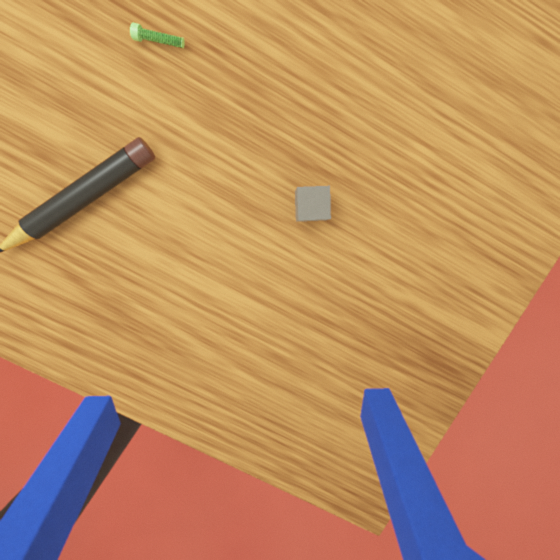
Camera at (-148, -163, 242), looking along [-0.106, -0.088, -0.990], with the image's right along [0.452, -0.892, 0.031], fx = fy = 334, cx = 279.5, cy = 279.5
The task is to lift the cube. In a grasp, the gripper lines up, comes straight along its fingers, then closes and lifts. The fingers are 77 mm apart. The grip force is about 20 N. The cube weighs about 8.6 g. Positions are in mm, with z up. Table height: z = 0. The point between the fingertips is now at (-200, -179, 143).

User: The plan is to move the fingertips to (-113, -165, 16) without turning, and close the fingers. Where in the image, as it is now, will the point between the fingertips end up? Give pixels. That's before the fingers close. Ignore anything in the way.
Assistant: (296, 188)

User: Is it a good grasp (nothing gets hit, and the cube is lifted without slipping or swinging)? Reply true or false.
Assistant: true
